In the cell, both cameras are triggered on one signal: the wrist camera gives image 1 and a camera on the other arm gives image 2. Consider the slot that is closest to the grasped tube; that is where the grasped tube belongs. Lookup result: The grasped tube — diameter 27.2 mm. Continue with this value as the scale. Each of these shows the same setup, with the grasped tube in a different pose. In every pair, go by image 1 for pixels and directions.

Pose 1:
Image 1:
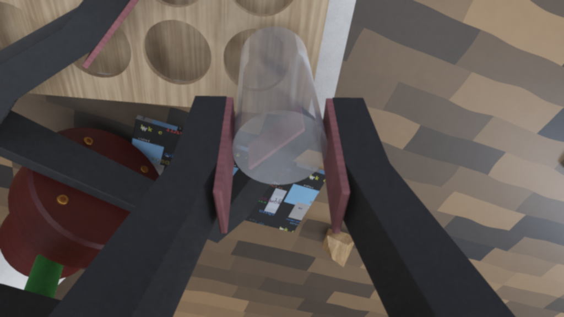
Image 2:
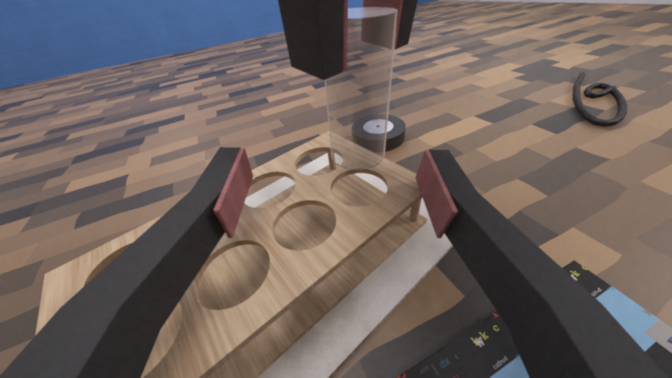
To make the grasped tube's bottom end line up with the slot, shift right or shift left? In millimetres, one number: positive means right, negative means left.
-7.6
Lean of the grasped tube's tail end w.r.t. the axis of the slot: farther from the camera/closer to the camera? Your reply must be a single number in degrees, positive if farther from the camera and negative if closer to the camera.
2
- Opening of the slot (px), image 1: [256, 61]

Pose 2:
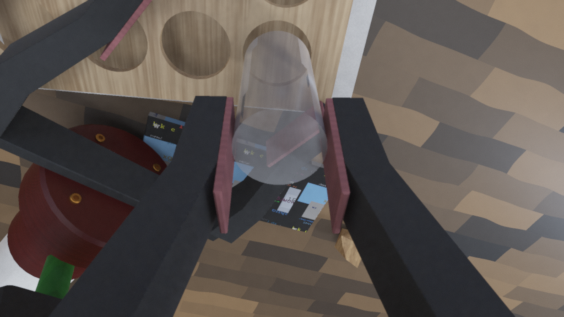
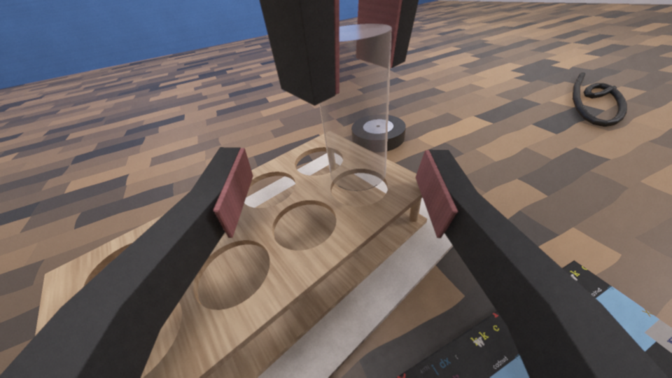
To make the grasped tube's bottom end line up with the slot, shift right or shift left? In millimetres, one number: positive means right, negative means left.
0.0
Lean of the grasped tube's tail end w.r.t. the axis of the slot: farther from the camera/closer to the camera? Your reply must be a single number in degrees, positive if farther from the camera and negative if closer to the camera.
0
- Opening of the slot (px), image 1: [277, 55]

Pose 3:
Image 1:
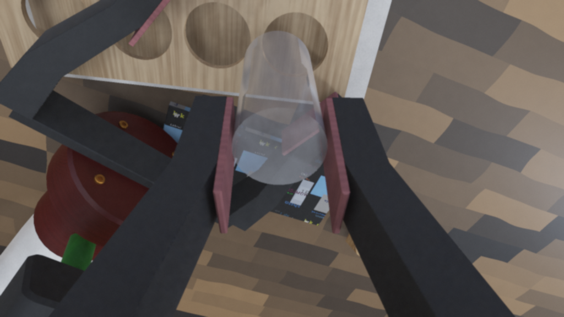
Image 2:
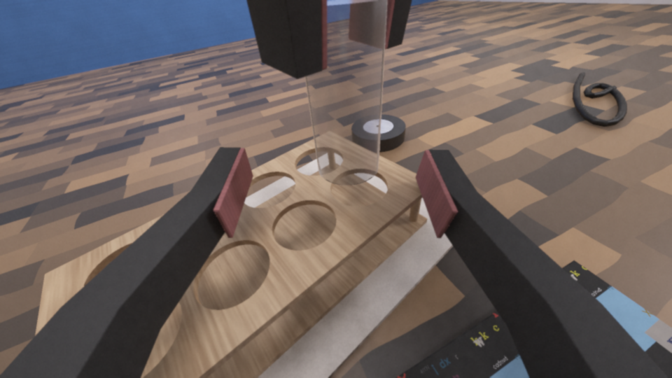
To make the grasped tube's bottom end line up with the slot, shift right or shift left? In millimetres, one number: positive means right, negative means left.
7.3
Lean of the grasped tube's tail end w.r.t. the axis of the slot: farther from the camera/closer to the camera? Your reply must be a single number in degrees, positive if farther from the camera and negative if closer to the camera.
0
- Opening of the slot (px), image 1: [294, 46]

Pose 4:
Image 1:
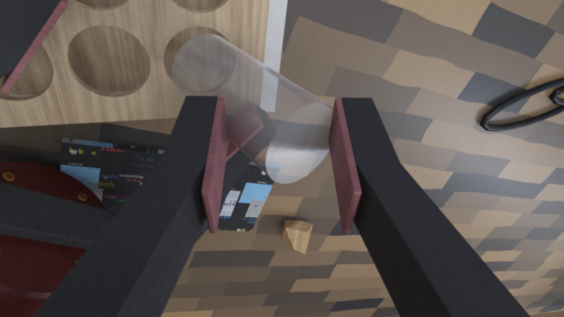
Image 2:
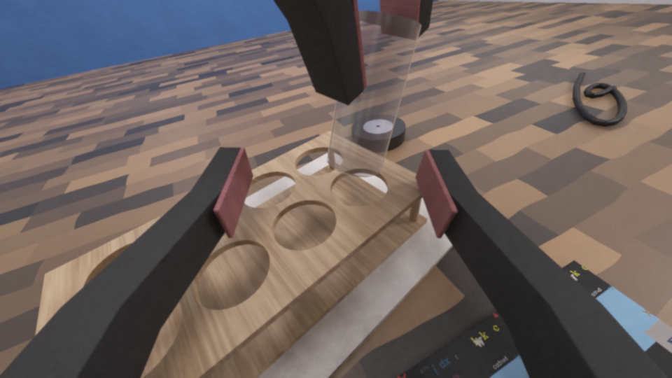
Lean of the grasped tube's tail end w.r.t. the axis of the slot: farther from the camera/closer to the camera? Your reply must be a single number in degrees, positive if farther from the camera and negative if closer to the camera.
5
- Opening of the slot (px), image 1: [200, 62]
